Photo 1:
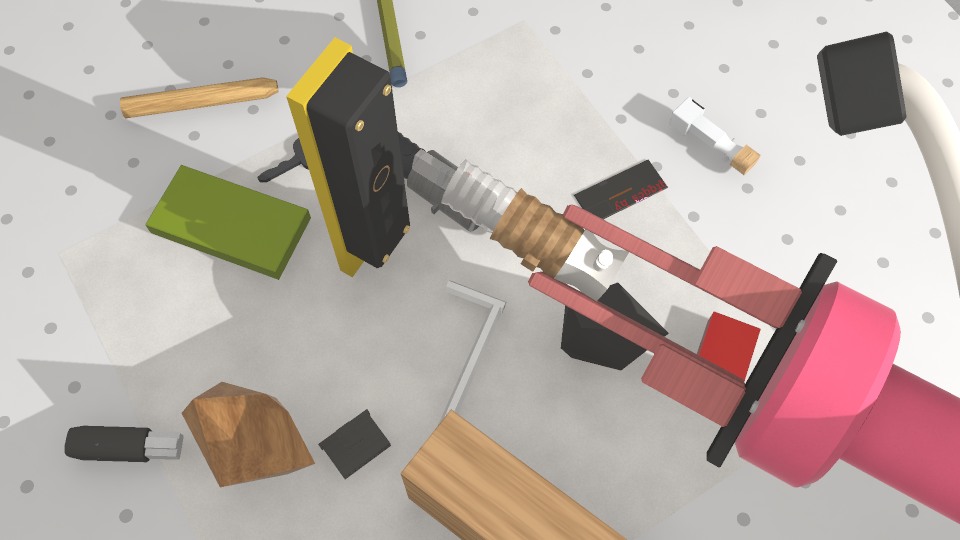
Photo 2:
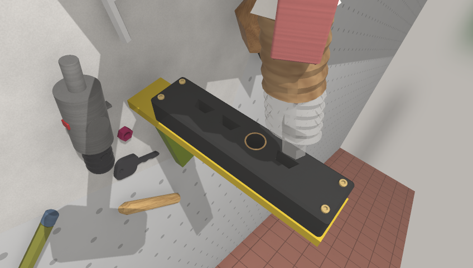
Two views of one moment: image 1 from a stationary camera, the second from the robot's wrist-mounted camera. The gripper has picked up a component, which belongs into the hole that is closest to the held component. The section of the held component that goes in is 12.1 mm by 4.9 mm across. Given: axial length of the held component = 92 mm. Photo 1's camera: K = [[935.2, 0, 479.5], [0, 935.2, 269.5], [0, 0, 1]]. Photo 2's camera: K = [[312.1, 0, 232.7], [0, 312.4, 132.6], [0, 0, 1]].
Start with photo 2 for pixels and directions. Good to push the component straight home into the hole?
Not yet. Tilt the component's tail end 10° to the right and 3° toward the viewer, pivoting on its tip. Roll it 2° anticlockwise, as seen from its tail end. Move the component 2.2 mm to the left and 5.8 mm away from the viewer. Then slide it straight in.
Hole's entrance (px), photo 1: (377, 153)
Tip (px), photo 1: (416, 157)
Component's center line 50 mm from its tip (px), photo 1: (521, 223)
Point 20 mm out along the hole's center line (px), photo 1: (418, 175)
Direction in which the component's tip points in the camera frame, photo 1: [-0.84, -0.53, 0.04]
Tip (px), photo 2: (291, 153)
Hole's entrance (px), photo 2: (285, 160)
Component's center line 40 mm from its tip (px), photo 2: (293, 87)
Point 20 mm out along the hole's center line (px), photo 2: (291, 138)
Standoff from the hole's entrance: 16.3 mm
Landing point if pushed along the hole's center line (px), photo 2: (286, 170)
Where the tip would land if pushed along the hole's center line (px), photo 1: (382, 139)
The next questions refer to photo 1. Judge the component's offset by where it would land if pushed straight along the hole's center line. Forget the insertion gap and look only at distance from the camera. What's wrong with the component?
Too close to the camera.
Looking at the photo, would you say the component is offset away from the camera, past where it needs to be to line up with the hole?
No
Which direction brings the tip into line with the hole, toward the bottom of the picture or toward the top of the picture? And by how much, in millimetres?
Down, 6.0 mm
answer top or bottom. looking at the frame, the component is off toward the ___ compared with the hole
top
